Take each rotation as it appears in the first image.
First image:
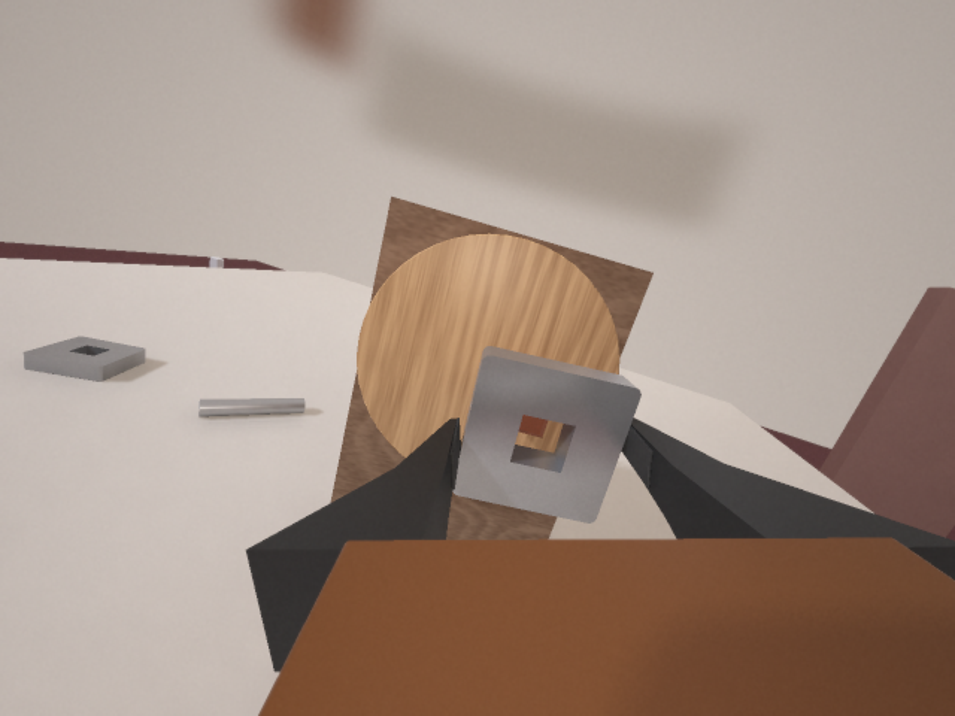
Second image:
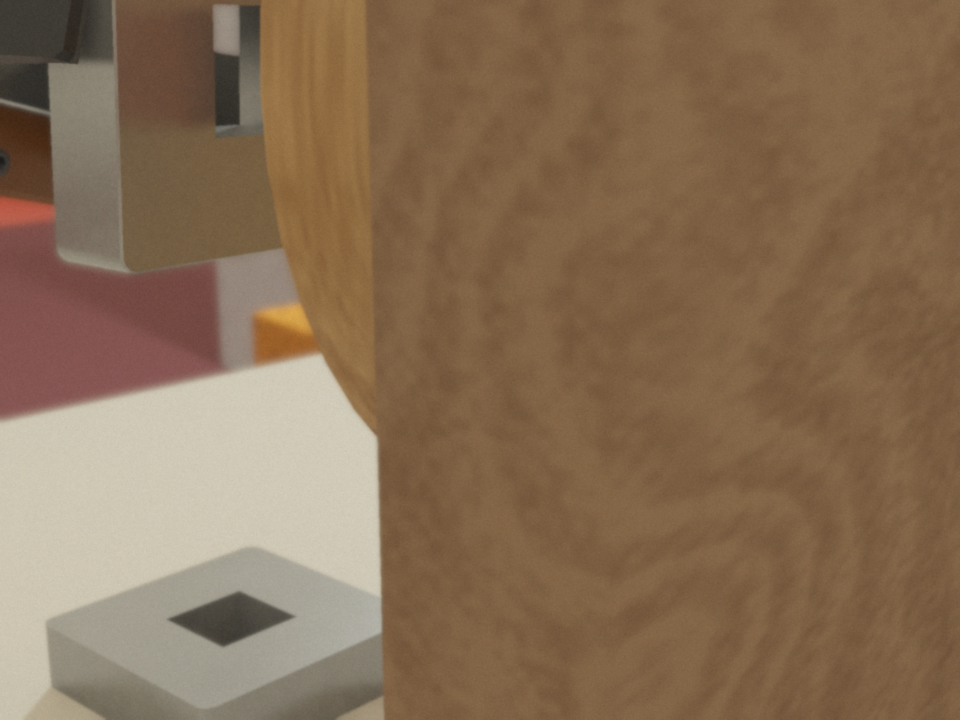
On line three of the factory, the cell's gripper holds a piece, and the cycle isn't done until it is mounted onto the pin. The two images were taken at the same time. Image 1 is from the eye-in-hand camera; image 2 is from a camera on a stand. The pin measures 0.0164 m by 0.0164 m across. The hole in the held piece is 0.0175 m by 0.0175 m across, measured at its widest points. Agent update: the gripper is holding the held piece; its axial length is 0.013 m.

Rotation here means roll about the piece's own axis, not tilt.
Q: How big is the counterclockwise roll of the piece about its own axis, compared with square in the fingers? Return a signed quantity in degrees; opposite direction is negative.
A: -15
